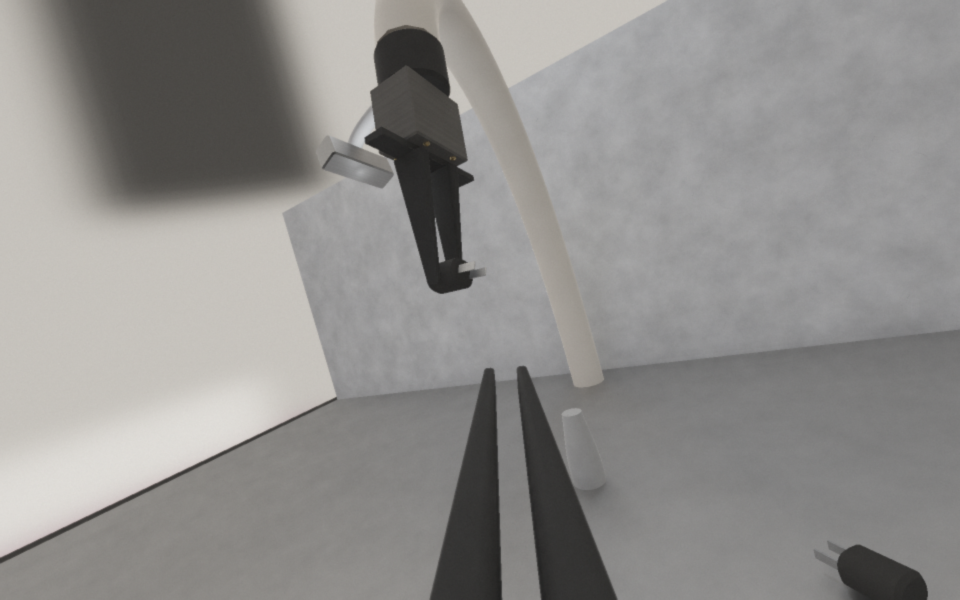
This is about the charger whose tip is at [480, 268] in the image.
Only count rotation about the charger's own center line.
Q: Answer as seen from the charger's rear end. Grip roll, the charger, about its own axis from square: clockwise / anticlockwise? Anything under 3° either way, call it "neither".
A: anticlockwise
